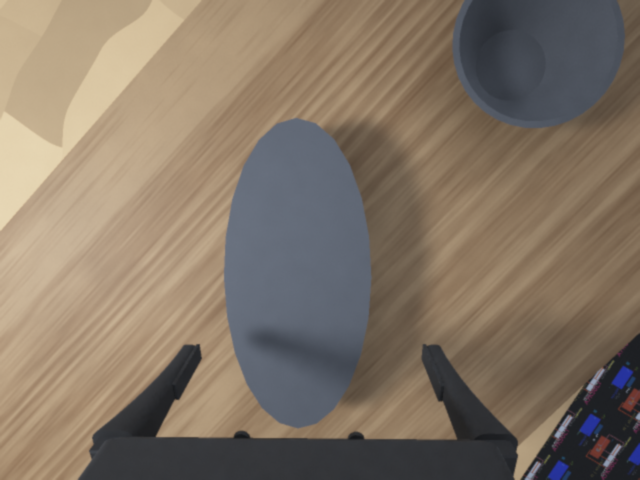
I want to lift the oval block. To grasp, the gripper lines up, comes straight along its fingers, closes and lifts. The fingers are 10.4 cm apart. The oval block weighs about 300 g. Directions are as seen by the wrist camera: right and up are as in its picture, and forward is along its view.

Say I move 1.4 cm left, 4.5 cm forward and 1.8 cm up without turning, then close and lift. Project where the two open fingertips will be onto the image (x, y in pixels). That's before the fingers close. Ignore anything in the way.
(204, 297) and (376, 296)

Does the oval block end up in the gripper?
Yes.

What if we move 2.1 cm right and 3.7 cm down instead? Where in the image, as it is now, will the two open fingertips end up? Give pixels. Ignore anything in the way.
(245, 429) and (466, 431)

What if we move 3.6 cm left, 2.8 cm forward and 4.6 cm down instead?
(154, 416) and (341, 417)
